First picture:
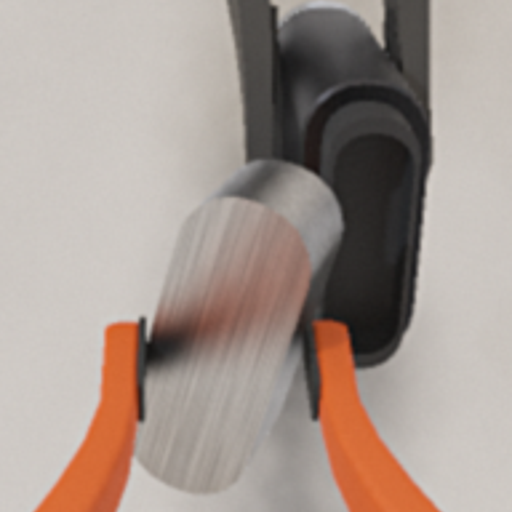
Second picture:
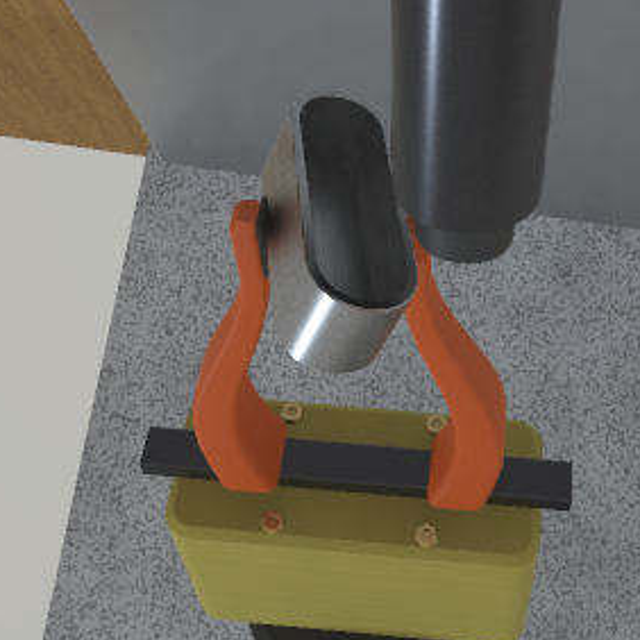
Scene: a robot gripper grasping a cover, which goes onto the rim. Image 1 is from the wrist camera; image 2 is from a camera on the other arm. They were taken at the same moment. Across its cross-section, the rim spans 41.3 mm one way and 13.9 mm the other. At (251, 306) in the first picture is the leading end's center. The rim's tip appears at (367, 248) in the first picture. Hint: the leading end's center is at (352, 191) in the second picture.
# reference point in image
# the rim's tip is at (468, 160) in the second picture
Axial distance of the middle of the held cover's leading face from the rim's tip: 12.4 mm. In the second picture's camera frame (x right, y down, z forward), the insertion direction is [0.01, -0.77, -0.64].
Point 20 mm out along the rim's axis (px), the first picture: (388, 302)
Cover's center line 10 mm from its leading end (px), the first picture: (228, 334)
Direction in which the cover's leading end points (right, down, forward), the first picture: [0.36, -0.39, 0.85]
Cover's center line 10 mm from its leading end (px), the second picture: (331, 230)
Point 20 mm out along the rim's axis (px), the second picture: (464, 251)
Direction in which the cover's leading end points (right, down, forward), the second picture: [0.37, -0.69, -0.62]
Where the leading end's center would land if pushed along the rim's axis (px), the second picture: (349, 133)
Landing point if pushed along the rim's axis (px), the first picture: (246, 272)

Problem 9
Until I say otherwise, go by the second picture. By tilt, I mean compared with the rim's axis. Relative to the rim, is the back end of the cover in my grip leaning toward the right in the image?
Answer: No

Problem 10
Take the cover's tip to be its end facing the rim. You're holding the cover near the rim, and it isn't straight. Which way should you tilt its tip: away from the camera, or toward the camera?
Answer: away

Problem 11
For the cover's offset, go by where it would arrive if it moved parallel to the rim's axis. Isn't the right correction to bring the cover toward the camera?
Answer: Yes

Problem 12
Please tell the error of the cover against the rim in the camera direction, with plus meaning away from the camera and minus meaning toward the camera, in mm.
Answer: +6 mm

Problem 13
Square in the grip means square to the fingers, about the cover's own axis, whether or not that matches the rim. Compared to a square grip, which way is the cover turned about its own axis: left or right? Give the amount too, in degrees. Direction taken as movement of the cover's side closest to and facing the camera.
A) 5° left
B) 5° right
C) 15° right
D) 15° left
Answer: C

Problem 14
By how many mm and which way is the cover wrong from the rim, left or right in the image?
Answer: 18 mm left

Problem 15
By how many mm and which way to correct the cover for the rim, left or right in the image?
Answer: 18 mm right

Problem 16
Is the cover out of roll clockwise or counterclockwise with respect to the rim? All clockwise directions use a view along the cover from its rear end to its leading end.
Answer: Clockwise

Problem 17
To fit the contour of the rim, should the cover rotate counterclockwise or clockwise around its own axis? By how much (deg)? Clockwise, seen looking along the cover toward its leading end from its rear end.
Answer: Counterclockwise, 14°

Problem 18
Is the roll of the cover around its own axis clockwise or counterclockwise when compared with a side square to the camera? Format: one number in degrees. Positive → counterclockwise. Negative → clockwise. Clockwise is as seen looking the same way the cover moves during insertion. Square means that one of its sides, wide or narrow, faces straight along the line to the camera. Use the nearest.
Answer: -27
